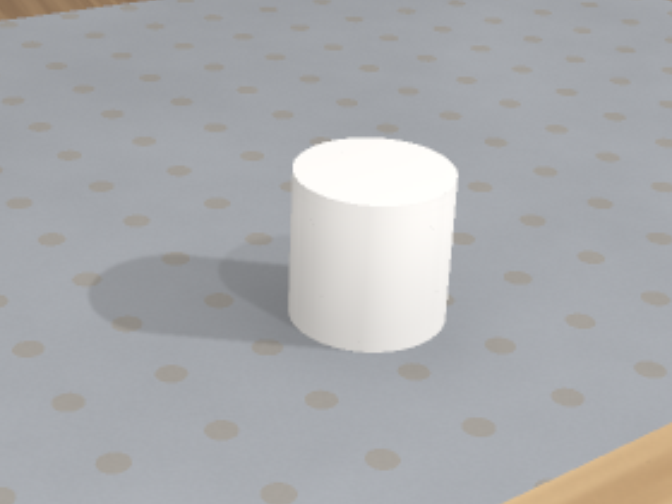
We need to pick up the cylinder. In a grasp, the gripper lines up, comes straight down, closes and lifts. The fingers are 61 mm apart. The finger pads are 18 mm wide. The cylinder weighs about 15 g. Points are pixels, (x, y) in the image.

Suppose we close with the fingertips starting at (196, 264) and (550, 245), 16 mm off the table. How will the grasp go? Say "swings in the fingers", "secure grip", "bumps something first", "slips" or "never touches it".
secure grip
